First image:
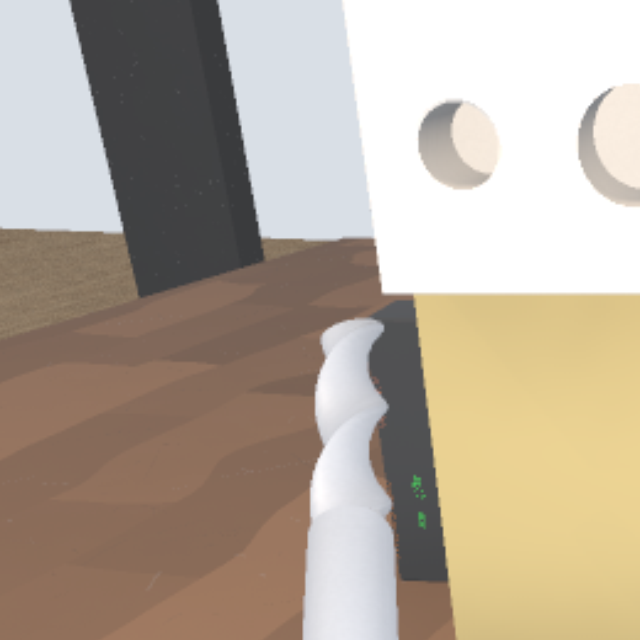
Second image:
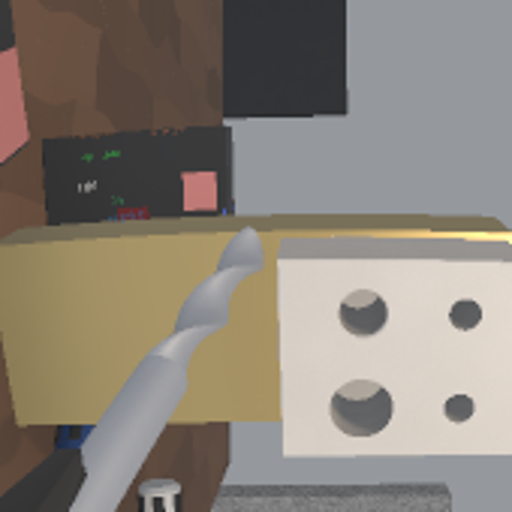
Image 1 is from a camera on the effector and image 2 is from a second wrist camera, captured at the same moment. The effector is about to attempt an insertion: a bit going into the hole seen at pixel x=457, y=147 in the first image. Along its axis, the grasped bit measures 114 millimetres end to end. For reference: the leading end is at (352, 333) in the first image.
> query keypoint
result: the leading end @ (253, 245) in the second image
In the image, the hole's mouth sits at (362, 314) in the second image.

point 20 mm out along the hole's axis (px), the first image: (431, 157)
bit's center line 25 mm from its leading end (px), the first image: (352, 402)
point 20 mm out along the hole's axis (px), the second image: (366, 337)
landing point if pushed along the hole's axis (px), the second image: (254, 242)
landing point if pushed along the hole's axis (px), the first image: (358, 329)
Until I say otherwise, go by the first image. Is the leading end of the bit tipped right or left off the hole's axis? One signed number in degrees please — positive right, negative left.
-13
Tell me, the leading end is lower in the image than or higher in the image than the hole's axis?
lower
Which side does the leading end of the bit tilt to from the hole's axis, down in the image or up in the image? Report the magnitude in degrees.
14 degrees up
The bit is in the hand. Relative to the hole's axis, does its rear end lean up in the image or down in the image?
down
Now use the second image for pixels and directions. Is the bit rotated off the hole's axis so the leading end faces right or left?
right
